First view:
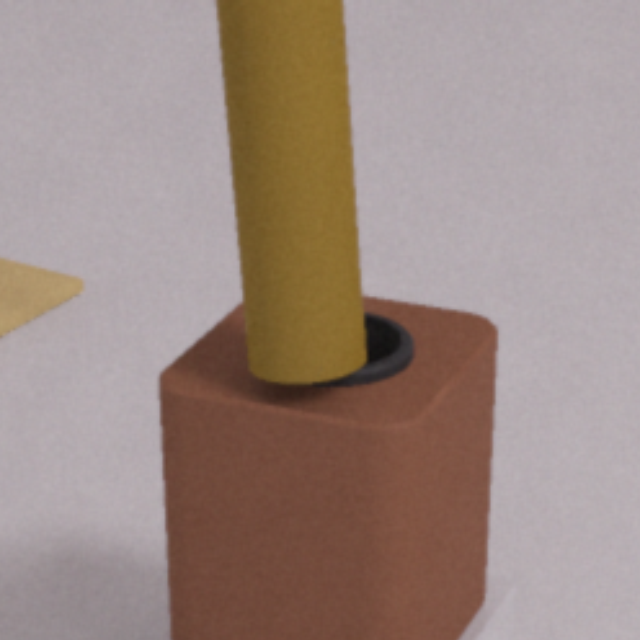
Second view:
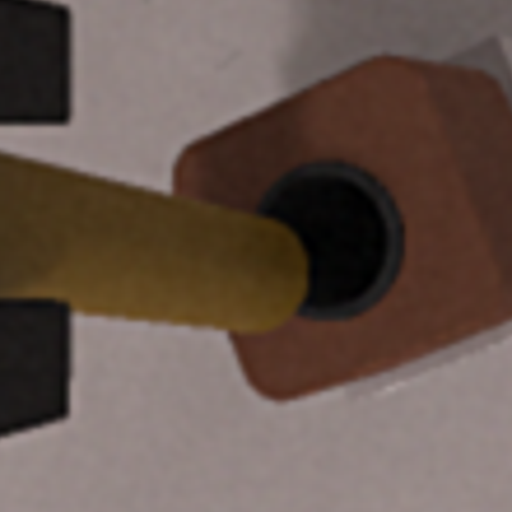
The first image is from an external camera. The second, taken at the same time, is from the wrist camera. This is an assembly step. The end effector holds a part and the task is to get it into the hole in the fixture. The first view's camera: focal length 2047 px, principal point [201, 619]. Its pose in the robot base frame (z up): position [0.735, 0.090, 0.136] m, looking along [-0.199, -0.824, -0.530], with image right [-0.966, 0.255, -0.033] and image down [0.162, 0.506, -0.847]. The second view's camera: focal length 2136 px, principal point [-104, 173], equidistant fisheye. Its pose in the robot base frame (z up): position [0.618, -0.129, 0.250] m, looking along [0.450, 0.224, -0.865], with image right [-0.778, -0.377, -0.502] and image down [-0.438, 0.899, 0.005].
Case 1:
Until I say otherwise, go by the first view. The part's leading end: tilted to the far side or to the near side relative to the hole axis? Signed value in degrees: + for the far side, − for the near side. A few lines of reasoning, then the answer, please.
Leading end at [307, 362]
30 mm back along its center line: [283, 54]
If it were straight, that would be at [305, 60]
The difference has a component of 8.4 px to the far side
At about 3.27 px/mm, that's 8.4 / 3.27 = 2.6 mm
Its tail end leans asin(2.6 / 30) = 5° that way, so its leading end points to the near side
Answer: -5
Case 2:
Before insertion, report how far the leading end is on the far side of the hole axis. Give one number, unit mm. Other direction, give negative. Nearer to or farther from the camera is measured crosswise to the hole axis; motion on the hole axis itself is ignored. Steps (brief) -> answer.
The first view: leading end at [307, 362], hole at [335, 339]
The second view: leading end at [253, 274], hole at [323, 241]
Let g be the gap along the axis, d the offset away from the first view's camera, and s the offset to the right in the first view
s ≈ -2.8 mm
In the first view it looks -2.2 mm out along the axis: 0.91 g + 0.41 d = -2.2
In the second view it looks 7.4 mm out along the axis: 0.32 g - 0.72 d - 0.61 s = 7.4
Solving: g = 1.0 mm, d = -7.5 mm
Answer: -7.5
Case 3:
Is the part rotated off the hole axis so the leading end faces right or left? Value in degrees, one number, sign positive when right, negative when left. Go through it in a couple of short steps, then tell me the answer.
Leading end at [307, 362]
30 mm back along its center line: [283, 54]
If it were straight, that would be at [305, 60]
The difference has a component of 22.4 px left
At about 10.96 px/mm, that's 22.4 / 10.96 = 2.0 mm
Its tail end leans asin(2.0 / 30) = 4° that way, so its leading end points right
Answer: 4
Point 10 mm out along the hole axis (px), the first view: [335, 246]
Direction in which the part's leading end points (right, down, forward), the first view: [0.10, 0.89, 0.45]
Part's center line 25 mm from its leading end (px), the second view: [157, 257]
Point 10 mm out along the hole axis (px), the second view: [290, 245]
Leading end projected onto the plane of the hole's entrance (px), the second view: [256, 274]
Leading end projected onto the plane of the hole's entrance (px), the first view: [307, 370]
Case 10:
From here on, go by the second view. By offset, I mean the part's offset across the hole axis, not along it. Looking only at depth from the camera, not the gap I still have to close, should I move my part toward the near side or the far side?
Toward the near side.
